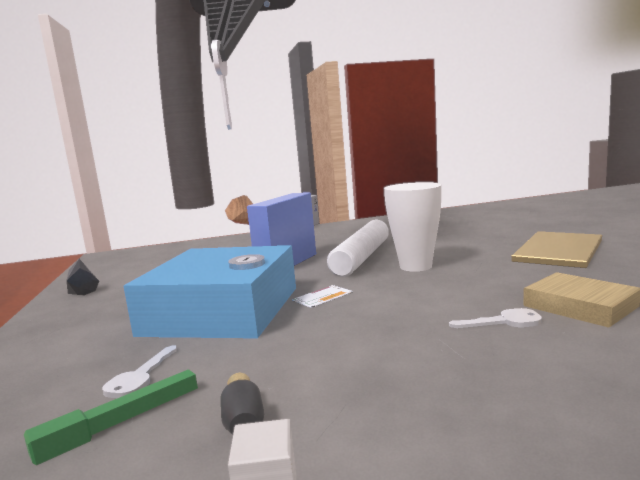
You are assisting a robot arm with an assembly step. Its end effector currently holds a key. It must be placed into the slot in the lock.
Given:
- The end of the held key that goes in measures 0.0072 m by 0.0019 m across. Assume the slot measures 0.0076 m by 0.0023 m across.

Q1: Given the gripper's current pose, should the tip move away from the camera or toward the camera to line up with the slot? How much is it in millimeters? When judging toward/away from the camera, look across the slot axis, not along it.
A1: Hard to tell from this view: somewhere between 7.0 mm toward and 4.0 mm away. A closer look or another angle would help.

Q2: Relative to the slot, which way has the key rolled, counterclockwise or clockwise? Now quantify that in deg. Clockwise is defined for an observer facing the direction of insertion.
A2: Unclear from this view: somewhere between 20 degrees clockwise and 19 degrees counterclockwise. I'd look again from closer, or from another side.
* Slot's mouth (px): (246, 259)
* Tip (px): (230, 129)
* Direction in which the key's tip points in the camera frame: [0.10, 0.96, 0.25]
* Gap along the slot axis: 81.7 mm
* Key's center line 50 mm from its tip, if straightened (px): (219, 41)
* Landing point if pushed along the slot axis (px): (246, 259)
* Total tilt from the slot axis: 2 degrees
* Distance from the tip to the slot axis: 0.1 mm
